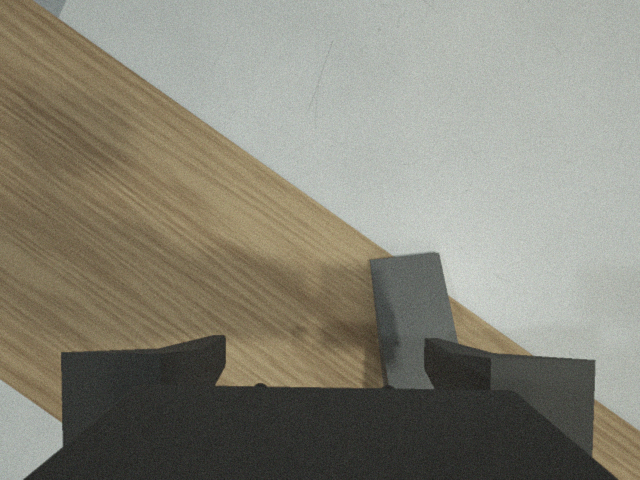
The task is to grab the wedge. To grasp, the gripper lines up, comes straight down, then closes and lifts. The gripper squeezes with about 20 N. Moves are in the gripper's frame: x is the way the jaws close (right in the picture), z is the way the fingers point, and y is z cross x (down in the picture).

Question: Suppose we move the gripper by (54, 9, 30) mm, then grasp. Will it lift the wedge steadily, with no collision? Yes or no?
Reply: Yes

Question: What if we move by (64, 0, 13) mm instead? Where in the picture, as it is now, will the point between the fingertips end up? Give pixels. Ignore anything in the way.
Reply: (449, 343)

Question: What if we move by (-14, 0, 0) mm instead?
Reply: (295, 352)
